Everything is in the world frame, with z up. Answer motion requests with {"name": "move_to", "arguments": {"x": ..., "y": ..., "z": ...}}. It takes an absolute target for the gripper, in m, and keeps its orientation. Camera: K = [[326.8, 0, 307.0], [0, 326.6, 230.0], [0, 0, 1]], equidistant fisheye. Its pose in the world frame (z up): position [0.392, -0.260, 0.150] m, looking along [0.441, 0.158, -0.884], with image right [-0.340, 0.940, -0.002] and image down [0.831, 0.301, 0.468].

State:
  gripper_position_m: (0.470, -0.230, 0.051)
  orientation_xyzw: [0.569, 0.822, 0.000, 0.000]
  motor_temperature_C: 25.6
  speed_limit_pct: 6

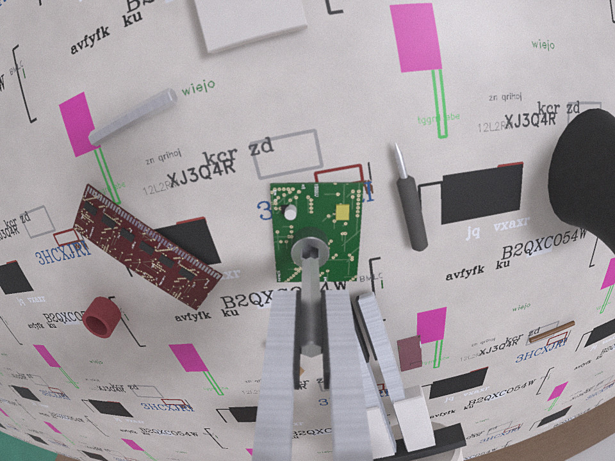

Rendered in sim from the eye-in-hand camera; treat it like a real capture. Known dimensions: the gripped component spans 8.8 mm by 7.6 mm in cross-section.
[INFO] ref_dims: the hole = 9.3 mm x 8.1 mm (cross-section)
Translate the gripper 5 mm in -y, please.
{"name": "move_to", "arguments": {"x": 0.470, "y": -0.235, "z": 0.051}}

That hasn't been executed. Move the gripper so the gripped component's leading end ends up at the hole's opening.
{"name": "move_to", "arguments": {"x": 0.470, "y": -0.230, "z": 0.042}}
